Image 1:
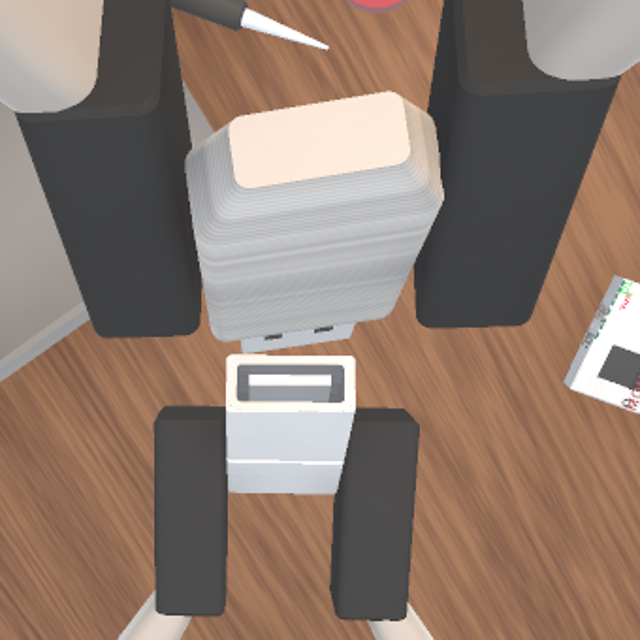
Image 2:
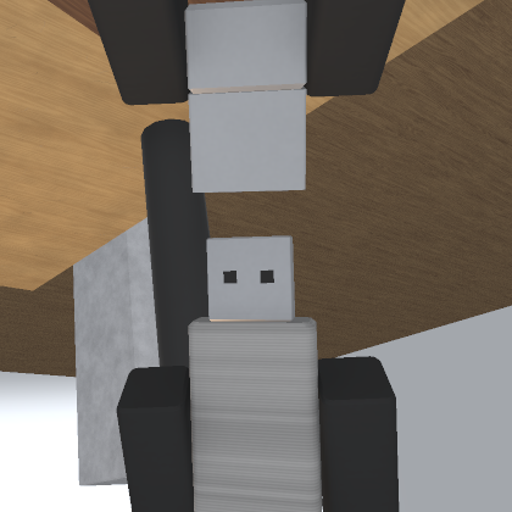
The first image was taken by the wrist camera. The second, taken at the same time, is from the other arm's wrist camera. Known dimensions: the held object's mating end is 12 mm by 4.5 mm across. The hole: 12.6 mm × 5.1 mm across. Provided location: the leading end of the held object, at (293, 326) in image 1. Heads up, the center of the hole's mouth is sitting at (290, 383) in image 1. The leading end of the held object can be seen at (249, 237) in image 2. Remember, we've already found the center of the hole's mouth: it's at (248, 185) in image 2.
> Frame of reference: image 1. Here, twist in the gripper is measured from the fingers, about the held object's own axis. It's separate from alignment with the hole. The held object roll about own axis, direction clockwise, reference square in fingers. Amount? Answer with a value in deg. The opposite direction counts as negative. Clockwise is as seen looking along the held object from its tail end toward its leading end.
-7.7

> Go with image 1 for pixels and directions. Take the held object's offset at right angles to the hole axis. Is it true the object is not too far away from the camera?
No

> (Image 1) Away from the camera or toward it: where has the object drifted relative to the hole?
Away from it

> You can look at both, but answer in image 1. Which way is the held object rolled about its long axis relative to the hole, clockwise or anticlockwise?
Anticlockwise

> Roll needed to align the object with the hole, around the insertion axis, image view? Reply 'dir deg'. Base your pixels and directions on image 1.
cw 8.7

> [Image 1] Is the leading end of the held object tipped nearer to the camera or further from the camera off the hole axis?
Further

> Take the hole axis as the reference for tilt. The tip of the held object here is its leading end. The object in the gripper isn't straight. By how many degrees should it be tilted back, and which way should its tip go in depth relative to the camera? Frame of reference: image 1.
18.1°, tip toward the camera
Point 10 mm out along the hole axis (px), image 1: (294, 335)
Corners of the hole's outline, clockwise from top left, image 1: (237, 364), (344, 364), (344, 402), (236, 401)
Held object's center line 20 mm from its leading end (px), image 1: (301, 267)
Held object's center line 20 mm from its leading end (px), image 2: (253, 374)
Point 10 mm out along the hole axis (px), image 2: (249, 253)
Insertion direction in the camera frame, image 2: [-0.06, -0.96, -0.29]
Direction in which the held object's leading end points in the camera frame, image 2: [-0.03, -1.00, 0.02]
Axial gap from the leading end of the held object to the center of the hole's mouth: 8.3 mm
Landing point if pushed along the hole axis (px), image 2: (248, 181)
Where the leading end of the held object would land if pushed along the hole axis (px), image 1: (290, 366)

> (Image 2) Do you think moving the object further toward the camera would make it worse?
No

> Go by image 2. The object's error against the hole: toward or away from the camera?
Away

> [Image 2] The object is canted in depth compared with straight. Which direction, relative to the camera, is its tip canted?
Away from the camera
